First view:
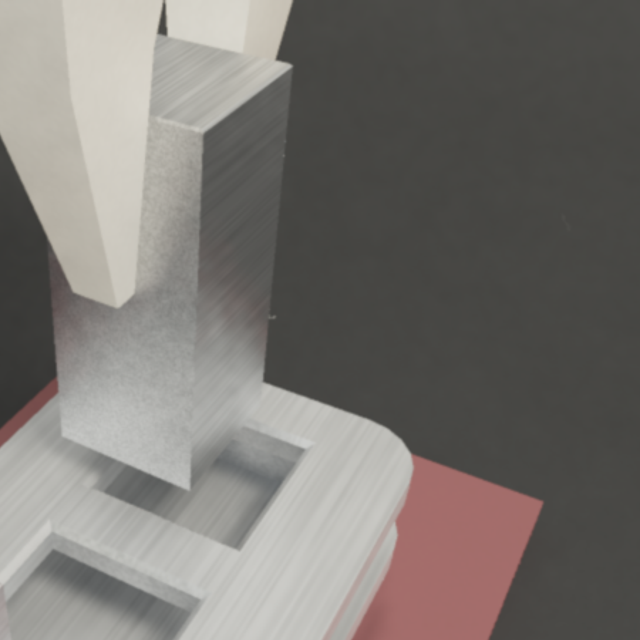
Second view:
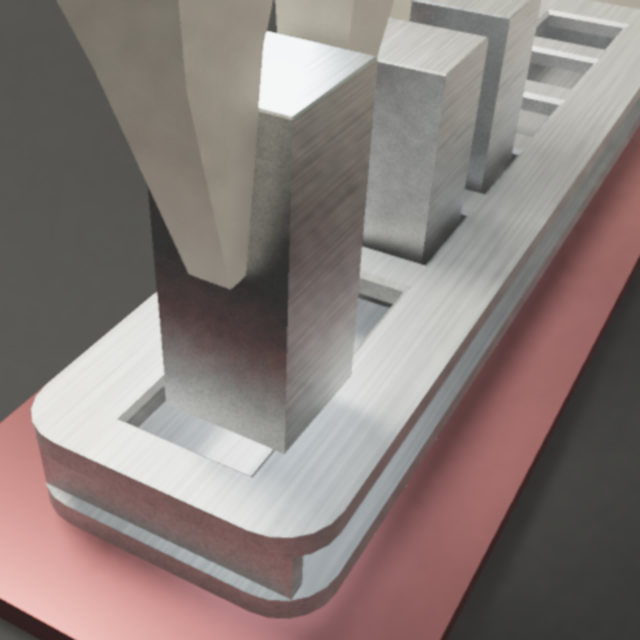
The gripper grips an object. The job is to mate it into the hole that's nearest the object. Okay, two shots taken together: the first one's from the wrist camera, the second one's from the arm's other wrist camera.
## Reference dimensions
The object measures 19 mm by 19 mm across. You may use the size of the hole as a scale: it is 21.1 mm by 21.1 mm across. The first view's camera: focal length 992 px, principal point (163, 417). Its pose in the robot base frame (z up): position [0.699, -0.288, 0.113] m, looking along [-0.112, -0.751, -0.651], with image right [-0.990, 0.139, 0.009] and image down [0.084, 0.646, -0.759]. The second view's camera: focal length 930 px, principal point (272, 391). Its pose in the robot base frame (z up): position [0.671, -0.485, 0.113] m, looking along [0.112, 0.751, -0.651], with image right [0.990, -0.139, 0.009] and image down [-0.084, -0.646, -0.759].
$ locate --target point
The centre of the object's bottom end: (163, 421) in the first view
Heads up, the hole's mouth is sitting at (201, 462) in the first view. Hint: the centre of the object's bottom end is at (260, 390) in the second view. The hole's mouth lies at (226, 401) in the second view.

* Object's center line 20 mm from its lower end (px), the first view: (164, 294)
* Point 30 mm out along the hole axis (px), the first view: (210, 269)
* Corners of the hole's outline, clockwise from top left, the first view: (171, 393), (306, 444), (236, 544), (91, 482)
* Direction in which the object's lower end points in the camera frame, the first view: [-0.01, 0.76, 0.65]
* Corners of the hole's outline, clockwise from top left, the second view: (124, 417), (205, 341), (323, 384), (250, 471)
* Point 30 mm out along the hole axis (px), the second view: (220, 222)
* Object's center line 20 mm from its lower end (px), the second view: (260, 271)
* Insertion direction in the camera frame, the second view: [-0.01, 0.76, 0.65]
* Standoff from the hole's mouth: 5 mm
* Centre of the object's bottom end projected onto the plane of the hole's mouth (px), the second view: (260, 414)
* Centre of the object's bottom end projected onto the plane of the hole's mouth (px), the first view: (162, 447)
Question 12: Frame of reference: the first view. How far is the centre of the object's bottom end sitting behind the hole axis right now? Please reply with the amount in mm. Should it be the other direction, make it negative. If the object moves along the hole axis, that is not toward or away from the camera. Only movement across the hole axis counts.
3
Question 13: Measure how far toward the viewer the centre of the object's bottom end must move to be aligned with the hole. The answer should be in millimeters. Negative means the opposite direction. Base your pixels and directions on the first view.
3
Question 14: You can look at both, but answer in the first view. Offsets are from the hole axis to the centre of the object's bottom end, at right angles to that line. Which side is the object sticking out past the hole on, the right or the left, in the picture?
left
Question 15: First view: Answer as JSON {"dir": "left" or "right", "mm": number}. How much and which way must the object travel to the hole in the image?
{"dir": "right", "mm": 5}
